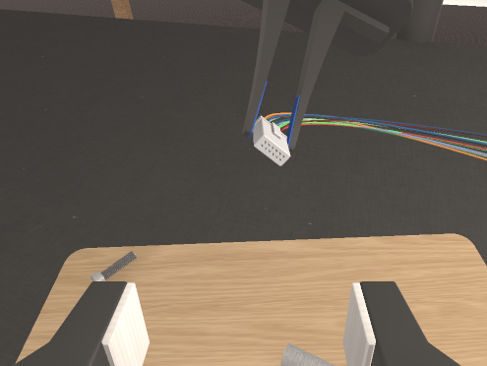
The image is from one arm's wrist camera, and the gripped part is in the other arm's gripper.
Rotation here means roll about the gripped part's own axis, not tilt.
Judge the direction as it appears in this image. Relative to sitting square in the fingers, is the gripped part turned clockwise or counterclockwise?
clockwise

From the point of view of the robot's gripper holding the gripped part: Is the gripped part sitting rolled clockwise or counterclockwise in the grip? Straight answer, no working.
counterclockwise

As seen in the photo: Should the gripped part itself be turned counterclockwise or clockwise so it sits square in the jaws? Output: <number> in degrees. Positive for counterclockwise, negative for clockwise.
17

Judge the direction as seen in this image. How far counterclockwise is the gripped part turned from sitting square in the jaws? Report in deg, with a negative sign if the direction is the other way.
-17
